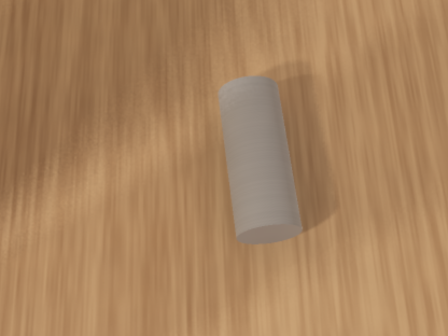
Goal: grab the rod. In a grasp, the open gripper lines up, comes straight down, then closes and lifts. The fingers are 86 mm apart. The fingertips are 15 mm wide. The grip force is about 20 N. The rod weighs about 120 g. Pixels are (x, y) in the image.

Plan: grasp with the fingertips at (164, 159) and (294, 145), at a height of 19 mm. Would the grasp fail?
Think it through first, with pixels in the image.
Way in: clear.
The fingers overlap it by 22 mm from their tips.
Width at the pads: 40 mm
Once gripped, the pads press on it head-on.
Weight: about 120 g
Center of mass: (258, 159), 7 mm horizontally from the middle of where it's gripped
The pads can hold that.
Answer: No
